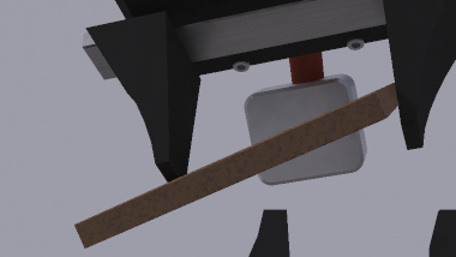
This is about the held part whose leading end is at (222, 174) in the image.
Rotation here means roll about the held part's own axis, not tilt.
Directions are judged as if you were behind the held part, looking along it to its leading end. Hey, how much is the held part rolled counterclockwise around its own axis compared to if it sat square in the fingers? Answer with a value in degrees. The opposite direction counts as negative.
-14
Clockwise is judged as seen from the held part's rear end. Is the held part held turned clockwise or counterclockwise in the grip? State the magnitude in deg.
14° clockwise
